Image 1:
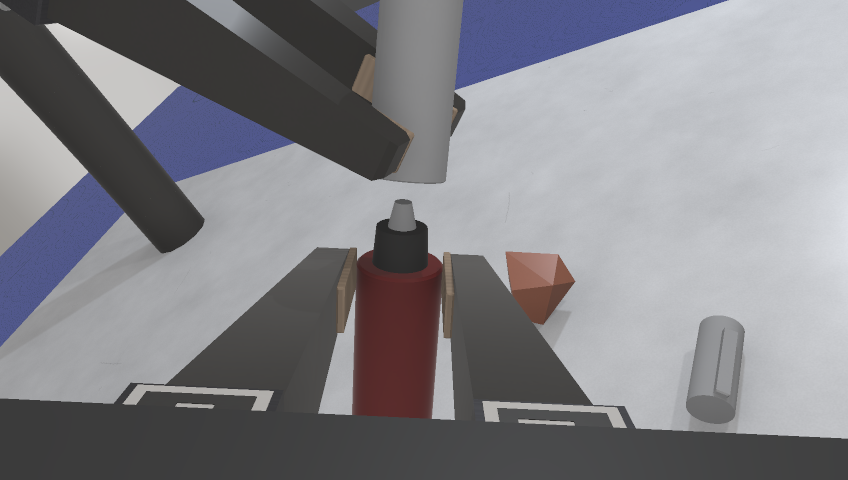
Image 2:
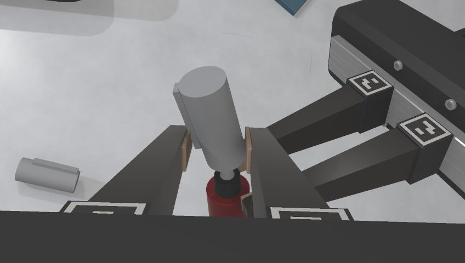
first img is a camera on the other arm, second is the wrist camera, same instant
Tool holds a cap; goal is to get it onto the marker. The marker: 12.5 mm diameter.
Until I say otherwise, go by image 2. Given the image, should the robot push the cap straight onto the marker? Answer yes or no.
No. Tilt the cap's back end 10° right, pivoting on its leading end. Then slide it straight on.
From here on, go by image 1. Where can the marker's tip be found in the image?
(403, 201)
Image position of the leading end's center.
(406, 178)
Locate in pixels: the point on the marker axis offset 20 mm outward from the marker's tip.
(408, 109)
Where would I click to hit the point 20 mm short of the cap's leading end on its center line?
(414, 82)
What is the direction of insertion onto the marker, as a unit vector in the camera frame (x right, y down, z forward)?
[-0.06, 0.93, 0.36]
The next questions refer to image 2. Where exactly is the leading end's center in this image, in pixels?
(226, 156)
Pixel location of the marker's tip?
(226, 165)
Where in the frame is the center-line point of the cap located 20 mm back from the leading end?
(215, 121)
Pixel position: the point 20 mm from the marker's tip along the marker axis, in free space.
(224, 130)
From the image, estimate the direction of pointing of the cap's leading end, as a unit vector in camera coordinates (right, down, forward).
[0.20, 0.69, 0.69]
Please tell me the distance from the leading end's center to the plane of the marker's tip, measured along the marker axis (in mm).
5.4 mm
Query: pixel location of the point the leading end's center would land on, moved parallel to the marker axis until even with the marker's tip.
(227, 164)
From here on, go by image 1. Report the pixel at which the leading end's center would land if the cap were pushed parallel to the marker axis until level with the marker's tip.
(404, 202)
